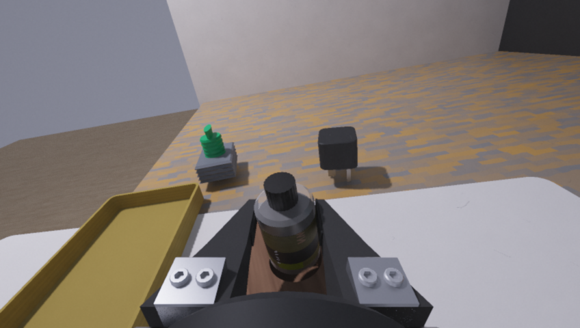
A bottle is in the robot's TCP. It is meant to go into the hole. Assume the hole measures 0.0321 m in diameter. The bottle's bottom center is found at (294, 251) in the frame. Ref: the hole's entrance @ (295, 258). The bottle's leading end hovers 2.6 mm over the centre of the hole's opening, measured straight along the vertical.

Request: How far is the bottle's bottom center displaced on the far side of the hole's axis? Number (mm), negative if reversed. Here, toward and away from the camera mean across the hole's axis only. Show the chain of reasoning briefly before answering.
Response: Bottom at (294, 251), hole at (295, 258)
Gap along the axis ≈ 2.6 mm
Pushed straight in, it lands at (295, 254)
Its miss has a component of 3.1 px to the far side
Scale that way ≈ 1.32 px/mm
Offset = 3.1 / 1.32 = 2.3 mm
So: 2.3
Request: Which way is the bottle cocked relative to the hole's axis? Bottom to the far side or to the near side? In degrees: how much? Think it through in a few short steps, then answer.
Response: If it were straight, the bottle would be seen about 42° from end-on
It's seen about 34° from end-on
Its upper end leans 42 - 34 = 8° to the near side, so its bottom points to the far side
So: 8° to the far side
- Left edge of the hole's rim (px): (269, 263)
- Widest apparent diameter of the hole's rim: 53 px
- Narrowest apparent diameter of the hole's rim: 43 px
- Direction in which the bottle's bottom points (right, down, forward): [0.15, 0.80, 0.58]
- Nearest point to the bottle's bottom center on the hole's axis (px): (294, 255)
